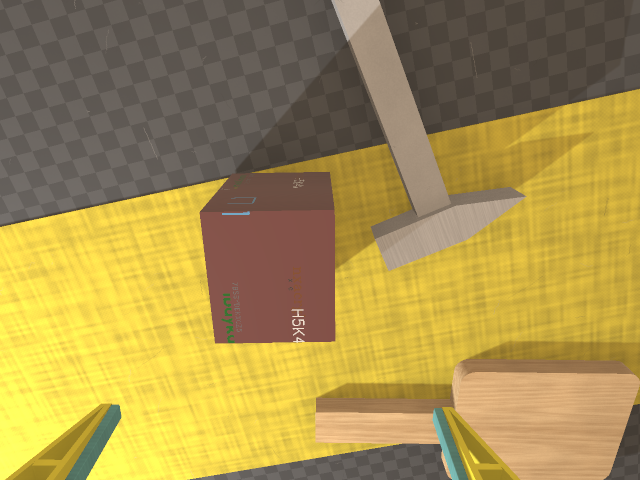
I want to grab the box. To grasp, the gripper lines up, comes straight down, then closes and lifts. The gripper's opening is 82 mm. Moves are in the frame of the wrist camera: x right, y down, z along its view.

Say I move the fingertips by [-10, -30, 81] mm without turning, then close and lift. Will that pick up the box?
Yes

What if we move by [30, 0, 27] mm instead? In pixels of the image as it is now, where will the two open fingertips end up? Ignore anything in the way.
[251, 377] and [503, 380]

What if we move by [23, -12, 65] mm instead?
[248, 319] and [448, 322]

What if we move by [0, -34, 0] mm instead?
[121, 281] and [432, 285]

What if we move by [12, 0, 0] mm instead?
[166, 410] and [477, 413]

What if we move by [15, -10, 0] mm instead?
[176, 373] and [487, 377]

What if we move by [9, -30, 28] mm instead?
[187, 283] and [437, 287]
